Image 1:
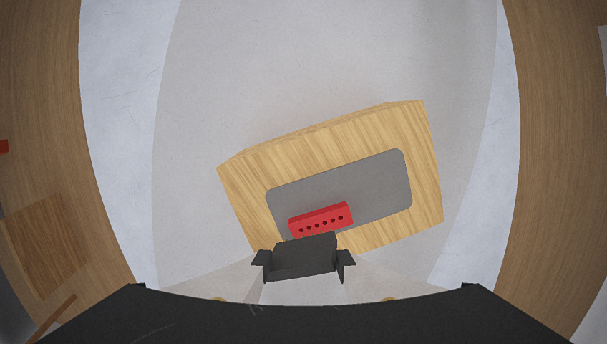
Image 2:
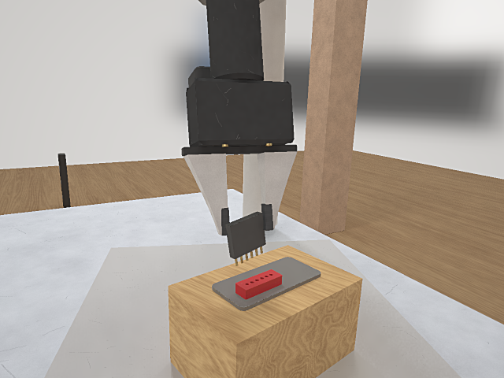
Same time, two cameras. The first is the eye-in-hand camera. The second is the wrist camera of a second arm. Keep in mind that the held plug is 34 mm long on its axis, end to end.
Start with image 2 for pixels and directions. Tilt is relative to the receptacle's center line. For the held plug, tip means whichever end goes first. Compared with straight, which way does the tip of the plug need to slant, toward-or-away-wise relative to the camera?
Toward the camera
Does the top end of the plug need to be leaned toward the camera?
No
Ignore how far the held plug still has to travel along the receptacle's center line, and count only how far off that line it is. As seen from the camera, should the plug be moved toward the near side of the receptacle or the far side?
far
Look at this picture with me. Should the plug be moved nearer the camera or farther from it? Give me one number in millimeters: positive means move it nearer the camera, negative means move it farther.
-1.2 mm
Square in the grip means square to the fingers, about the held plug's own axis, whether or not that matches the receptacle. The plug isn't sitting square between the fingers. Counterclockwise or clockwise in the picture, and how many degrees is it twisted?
Counterclockwise, 18.1°
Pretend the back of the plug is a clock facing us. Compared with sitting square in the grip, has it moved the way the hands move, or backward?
It has moved backward, 18.1°.
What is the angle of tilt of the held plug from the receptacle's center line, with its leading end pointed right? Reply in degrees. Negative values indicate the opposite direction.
8.5
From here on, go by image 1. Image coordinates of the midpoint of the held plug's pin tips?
[308, 235]
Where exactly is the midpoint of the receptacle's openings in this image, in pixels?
[320, 224]
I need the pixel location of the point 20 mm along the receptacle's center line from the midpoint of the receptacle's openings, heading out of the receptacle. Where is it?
[323, 240]
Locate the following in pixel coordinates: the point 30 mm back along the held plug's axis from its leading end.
[298, 267]
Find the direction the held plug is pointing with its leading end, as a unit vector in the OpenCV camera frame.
[0.15, -0.22, 0.96]
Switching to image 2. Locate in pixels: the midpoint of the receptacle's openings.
[259, 279]
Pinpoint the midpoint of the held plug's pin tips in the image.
[249, 259]
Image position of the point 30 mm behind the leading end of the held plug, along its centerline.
[244, 223]
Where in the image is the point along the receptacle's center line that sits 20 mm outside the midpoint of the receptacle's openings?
[260, 256]
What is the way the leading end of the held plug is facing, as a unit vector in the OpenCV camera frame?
[0.12, 0.95, 0.28]
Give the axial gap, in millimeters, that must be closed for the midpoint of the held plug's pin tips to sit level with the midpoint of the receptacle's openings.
17.7 mm
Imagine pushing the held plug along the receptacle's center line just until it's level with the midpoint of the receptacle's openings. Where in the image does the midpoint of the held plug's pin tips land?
[249, 279]
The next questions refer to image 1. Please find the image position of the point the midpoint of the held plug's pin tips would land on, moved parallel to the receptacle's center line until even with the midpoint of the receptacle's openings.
[307, 221]
